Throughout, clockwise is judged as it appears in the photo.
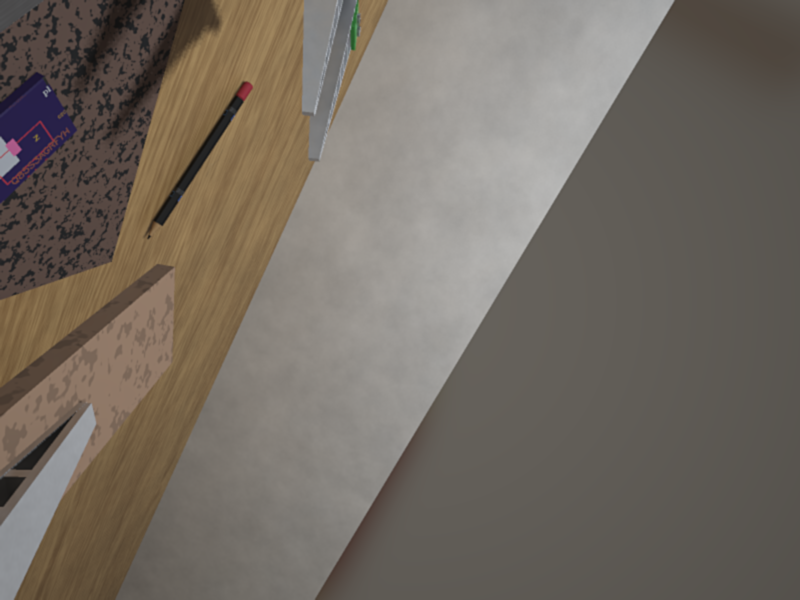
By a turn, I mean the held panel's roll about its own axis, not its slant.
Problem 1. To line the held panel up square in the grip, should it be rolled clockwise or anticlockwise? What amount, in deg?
Anticlockwise, 9.5°
